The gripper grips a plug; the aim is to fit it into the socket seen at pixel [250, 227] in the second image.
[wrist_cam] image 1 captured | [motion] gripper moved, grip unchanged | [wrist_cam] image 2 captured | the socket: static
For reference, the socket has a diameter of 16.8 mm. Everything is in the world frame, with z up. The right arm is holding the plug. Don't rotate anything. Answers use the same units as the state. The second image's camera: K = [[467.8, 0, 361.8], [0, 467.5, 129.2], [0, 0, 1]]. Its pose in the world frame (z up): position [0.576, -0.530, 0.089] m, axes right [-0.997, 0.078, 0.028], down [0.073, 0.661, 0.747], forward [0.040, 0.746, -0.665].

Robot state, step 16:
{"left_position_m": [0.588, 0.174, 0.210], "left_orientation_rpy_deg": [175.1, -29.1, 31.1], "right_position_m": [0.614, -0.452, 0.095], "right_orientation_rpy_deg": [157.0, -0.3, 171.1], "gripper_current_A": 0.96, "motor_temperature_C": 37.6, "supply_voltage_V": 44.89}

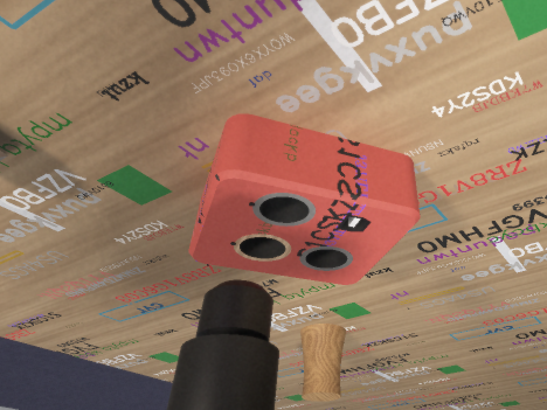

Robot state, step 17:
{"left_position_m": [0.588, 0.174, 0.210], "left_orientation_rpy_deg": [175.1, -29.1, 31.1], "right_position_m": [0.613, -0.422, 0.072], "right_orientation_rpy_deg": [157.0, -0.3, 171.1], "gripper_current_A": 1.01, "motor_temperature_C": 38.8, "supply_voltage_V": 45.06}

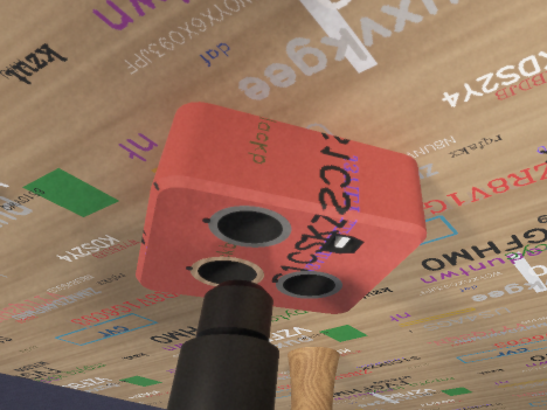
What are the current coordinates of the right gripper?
[0.613, -0.422, 0.072]
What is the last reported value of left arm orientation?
[175.1, -29.1, 31.1]
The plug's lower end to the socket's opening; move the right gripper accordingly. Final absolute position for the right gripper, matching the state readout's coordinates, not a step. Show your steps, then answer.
Now at [0.613, -0.422, 0.072]
Move by [-0.001, -0.002, -0.016]
x: 0.613 - 0.001 = 0.612
y: -0.422 - 0.002 = -0.424
z: 0.072 - 0.016 = 0.056
So: [0.612, -0.424, 0.056]
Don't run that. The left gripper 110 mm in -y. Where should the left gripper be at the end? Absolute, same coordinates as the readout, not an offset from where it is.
[0.588, 0.064, 0.210]
